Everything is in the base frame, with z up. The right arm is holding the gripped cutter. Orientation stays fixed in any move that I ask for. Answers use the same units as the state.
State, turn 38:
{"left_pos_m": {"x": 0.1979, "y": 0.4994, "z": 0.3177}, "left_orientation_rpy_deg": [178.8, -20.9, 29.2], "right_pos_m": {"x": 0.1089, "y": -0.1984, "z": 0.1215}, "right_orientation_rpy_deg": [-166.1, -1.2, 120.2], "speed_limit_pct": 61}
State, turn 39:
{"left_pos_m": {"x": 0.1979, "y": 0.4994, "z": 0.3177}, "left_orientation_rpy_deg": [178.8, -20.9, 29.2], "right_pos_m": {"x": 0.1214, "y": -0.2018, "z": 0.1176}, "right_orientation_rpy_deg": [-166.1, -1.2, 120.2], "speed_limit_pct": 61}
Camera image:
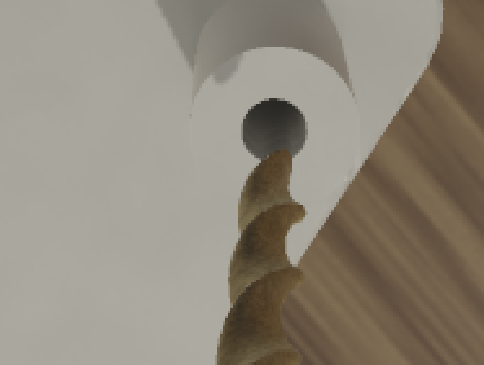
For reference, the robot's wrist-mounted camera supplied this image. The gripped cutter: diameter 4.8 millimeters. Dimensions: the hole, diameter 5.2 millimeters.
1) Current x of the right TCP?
0.1214 m
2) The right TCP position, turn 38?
{"x": 0.1089, "y": -0.1984, "z": 0.1215}
